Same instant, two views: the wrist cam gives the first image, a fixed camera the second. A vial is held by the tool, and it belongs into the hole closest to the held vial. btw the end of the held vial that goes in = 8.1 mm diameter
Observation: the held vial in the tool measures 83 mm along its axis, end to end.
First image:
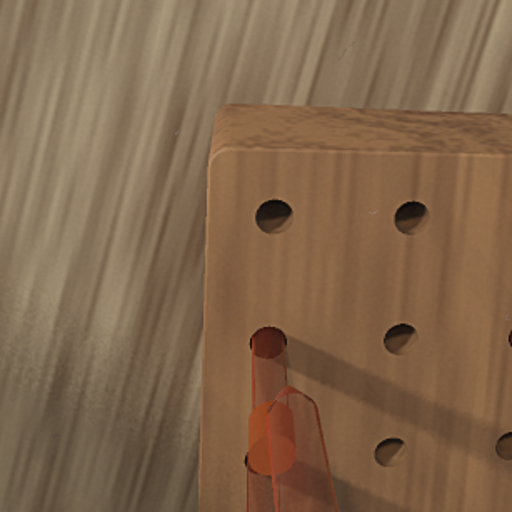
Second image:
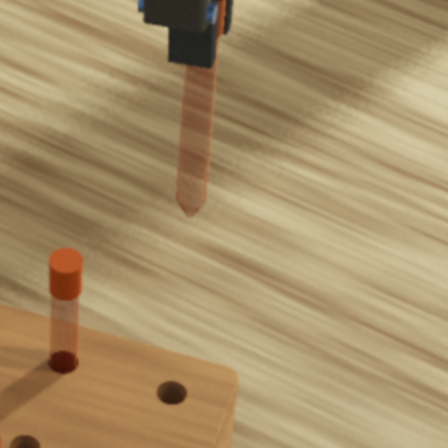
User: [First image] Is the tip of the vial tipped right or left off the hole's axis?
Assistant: Left
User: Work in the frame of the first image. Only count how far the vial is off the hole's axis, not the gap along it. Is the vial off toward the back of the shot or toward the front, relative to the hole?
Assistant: Toward the front
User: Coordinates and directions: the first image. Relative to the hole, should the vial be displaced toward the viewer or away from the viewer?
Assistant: Away from the viewer
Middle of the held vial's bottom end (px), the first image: (288, 390)
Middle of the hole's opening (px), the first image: (274, 217)
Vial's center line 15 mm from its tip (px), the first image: (296, 446)
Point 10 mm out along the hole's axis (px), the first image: (275, 233)
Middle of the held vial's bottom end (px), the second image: (189, 215)
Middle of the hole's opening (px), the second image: (171, 392)
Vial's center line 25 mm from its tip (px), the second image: (194, 153)
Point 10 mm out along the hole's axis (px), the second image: (173, 371)
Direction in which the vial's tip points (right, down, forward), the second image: [0.03, 0.63, 0.78]
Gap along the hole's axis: 7.8 cm
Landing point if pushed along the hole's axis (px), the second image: (174, 394)
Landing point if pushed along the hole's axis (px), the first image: (276, 213)
